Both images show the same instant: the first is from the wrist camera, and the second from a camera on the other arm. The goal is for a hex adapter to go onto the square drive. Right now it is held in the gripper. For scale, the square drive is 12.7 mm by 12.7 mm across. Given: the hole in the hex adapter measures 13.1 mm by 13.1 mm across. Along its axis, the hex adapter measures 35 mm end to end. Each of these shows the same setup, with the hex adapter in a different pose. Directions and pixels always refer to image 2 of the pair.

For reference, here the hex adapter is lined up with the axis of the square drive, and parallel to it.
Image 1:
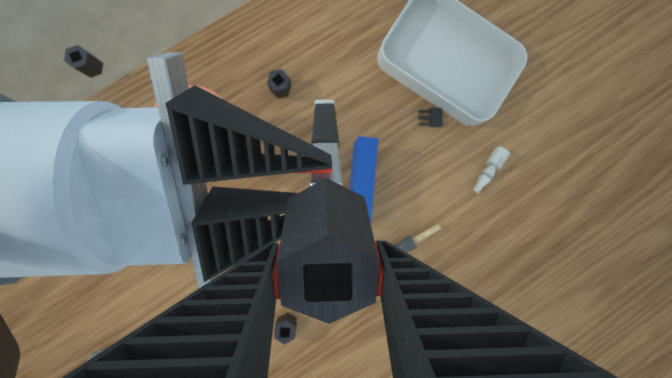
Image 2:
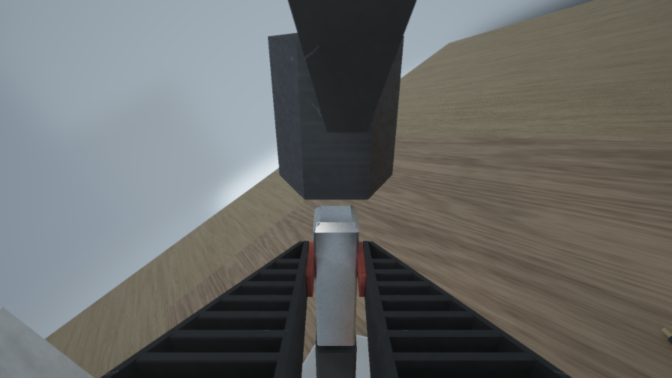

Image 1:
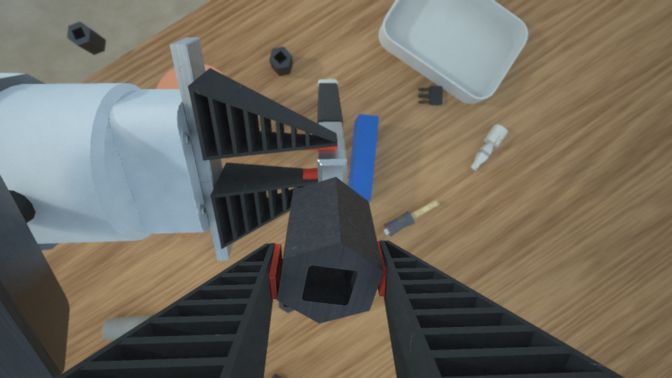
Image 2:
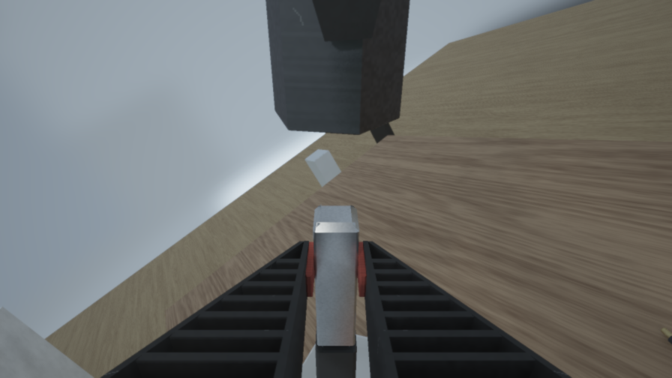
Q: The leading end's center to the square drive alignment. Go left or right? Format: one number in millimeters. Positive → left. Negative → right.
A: 0

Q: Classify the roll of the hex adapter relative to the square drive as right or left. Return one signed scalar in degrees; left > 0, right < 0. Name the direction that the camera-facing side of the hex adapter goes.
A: 12

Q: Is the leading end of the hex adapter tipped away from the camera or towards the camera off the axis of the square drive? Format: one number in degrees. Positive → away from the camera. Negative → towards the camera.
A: 0

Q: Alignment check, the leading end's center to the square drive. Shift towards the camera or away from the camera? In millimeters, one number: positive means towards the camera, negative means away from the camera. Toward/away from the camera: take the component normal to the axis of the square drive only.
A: -3
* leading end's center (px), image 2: (335, 115)
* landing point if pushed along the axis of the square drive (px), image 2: (335, 218)

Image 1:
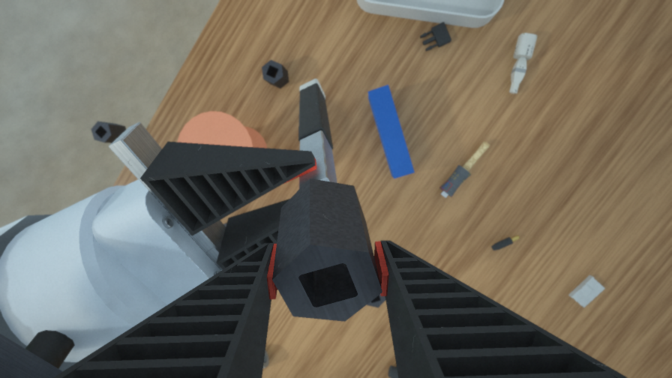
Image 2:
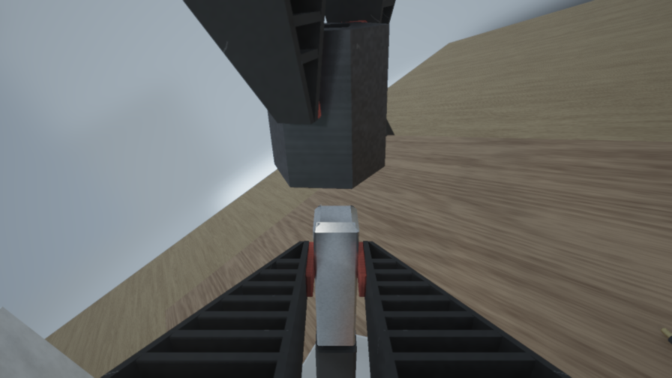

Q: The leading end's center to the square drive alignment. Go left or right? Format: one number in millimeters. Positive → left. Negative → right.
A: -2

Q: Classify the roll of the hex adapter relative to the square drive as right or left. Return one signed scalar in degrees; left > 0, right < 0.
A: 7

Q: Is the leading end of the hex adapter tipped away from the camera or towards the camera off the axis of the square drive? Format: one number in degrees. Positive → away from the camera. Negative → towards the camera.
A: 0

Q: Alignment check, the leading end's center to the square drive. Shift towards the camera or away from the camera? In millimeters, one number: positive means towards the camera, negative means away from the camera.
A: 2
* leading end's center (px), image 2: (328, 166)
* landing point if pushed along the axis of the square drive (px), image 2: (329, 209)
